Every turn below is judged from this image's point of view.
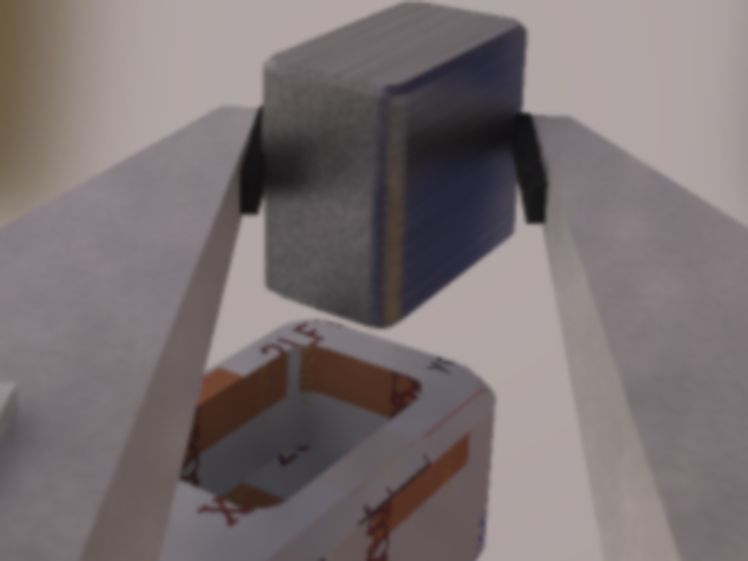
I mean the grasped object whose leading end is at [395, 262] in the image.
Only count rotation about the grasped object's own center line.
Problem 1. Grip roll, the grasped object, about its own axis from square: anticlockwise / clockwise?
clockwise
